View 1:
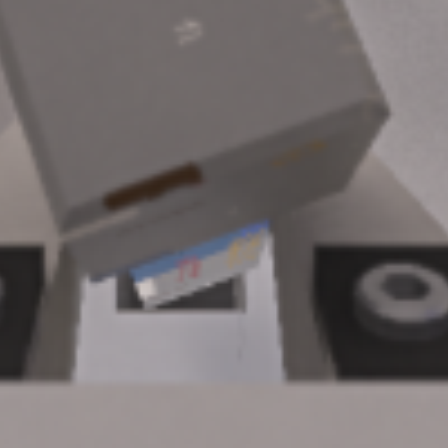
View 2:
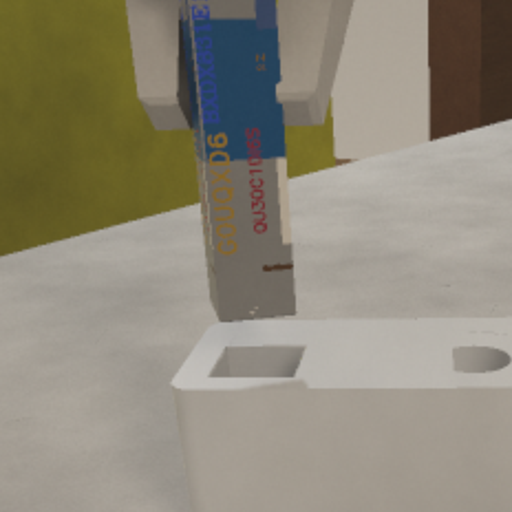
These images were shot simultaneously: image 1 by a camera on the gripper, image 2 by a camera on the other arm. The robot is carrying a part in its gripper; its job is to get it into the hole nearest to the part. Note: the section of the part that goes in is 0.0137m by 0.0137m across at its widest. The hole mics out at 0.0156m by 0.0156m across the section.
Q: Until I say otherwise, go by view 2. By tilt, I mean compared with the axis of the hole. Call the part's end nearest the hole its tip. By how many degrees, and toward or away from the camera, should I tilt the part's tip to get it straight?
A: 2 degrees, away from the camera.

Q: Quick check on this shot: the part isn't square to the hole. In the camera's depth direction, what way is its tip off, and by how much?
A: Toward the camera, 2°

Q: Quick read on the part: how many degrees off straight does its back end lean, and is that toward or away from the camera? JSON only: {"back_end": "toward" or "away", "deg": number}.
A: {"back_end": "away", "deg": 2}
